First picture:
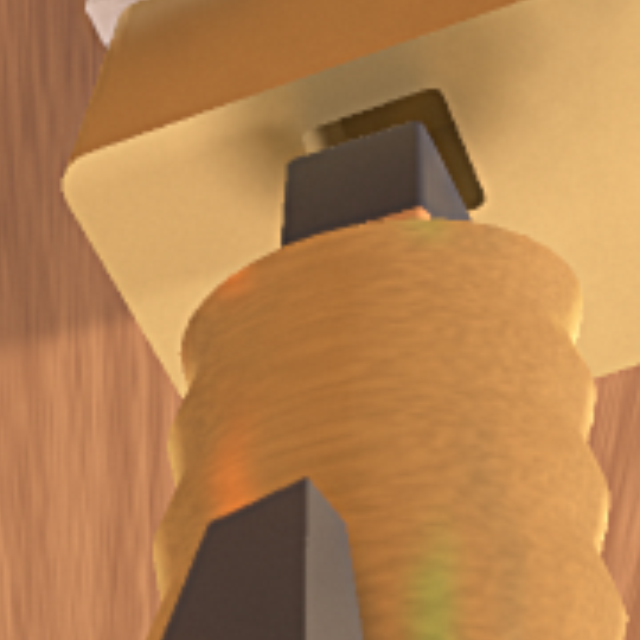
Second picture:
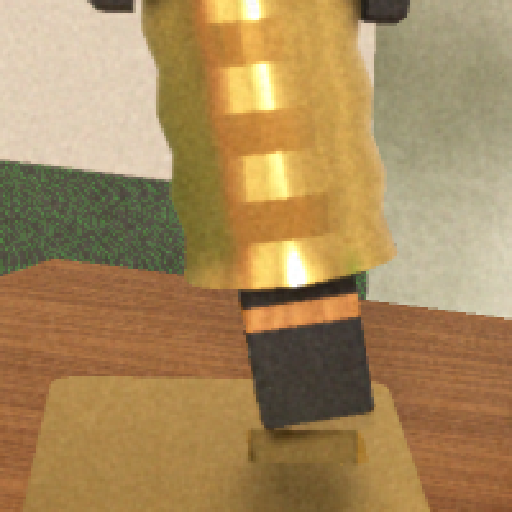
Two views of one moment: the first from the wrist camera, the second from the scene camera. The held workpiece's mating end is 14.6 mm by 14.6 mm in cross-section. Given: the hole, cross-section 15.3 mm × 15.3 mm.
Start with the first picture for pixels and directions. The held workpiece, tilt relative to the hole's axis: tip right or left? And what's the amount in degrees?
right, 1°
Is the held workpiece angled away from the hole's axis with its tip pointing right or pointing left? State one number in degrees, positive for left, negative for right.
-1
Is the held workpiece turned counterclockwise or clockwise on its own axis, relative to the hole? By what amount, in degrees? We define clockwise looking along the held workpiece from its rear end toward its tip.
counterclockwise, 1°
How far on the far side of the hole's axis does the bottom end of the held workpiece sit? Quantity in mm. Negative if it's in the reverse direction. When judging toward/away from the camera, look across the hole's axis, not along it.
-1
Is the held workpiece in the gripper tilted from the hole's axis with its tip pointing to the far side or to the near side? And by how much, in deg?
near side, 11°
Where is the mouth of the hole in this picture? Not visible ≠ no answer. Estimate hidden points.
[395, 169]
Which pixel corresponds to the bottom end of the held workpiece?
[380, 188]
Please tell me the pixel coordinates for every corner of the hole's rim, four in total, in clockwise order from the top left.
[298, 133], [439, 84], [489, 204], [354, 249]
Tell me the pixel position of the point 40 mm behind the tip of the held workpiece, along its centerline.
[378, 523]
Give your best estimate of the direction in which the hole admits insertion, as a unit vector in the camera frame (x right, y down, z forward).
[-0.04, -0.49, 0.87]
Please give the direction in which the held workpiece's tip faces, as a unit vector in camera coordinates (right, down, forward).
[-0.02, -0.65, 0.76]
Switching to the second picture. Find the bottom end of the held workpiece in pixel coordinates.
[315, 410]
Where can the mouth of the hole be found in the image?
[307, 446]
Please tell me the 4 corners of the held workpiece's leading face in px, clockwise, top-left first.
[260, 408], [362, 392], [373, 412], [265, 429]
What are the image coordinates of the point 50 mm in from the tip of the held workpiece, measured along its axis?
[253, 28]
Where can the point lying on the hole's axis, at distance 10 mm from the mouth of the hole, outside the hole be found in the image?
[308, 373]
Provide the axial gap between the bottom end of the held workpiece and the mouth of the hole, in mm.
5 mm
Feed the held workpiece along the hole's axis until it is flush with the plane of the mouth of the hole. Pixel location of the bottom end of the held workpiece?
[314, 443]
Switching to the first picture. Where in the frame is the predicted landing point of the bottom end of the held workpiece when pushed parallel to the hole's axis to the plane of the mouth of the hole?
[379, 165]
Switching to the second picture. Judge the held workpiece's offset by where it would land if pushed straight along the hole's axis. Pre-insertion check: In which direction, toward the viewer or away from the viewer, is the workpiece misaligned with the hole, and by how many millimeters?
Away from the viewer, 1 mm
